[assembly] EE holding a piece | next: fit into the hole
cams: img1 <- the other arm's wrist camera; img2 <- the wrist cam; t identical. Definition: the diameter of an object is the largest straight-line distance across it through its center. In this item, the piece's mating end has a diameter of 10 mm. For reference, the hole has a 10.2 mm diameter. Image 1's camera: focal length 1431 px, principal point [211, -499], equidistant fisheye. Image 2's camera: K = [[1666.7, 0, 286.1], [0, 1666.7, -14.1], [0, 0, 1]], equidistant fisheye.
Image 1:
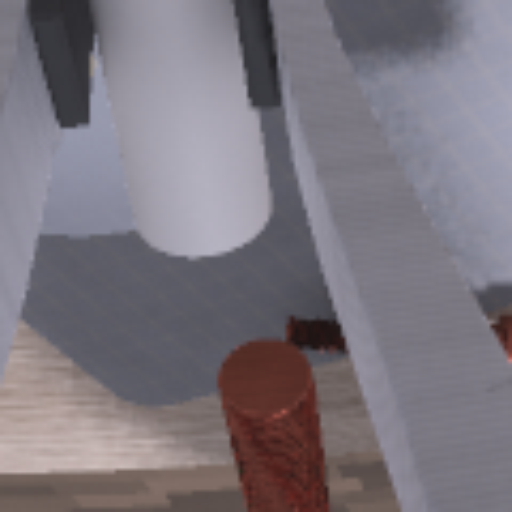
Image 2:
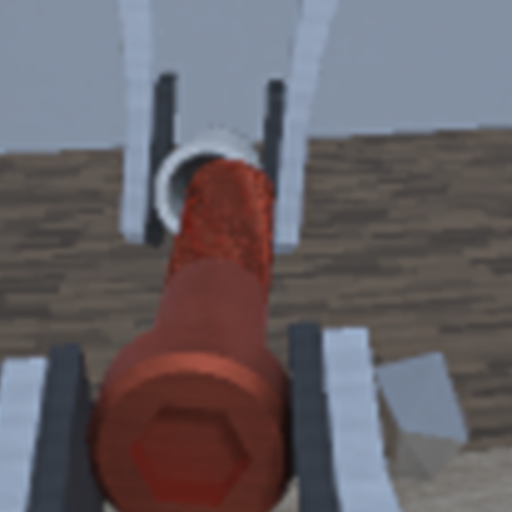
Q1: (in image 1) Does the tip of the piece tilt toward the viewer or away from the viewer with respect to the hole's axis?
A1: toward

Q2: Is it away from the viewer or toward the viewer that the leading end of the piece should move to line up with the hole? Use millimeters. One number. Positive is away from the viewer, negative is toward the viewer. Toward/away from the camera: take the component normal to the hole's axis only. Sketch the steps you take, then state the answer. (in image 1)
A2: Tip at [264, 375], hole at [203, 210]
Gap along the axis ≈ 23.2 mm
Pushed straight in, it lands at [238, 216]
Its miss has a component of 11.4 px toward the viewer
Scale that way ≈ 6.91 px/mm
Offset = 11.4 / 6.91 = 1.6 mm
Final answer: +1.6
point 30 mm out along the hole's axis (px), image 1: [240, 409]
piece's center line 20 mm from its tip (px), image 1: [279, 456]
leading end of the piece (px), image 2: [230, 200]
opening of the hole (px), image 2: [207, 193]
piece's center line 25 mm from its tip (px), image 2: [218, 276]
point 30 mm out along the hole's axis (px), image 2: [197, 216]
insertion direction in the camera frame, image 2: [-0.01, 0.04, 1.00]
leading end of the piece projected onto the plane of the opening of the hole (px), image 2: [234, 184]
